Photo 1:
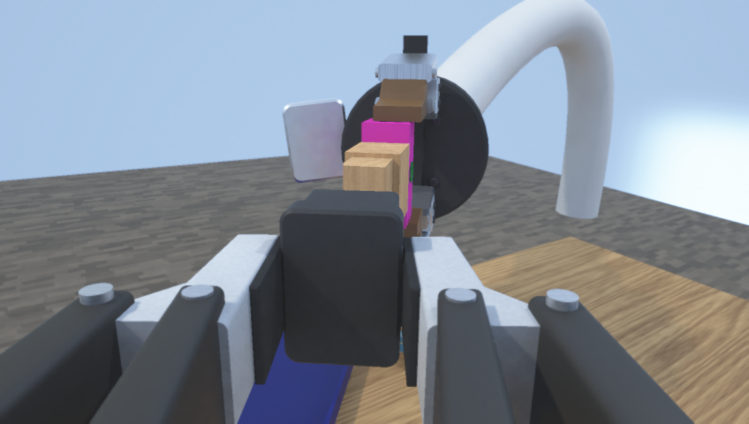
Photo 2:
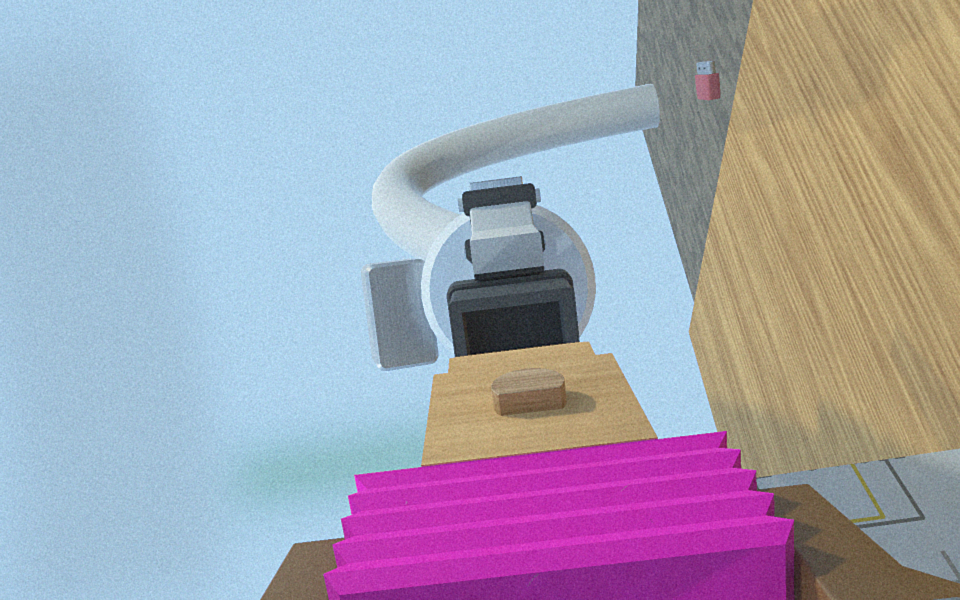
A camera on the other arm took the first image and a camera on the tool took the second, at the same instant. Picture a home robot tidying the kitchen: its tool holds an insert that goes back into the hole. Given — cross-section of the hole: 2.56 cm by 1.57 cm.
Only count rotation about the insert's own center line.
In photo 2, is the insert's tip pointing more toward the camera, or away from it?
away
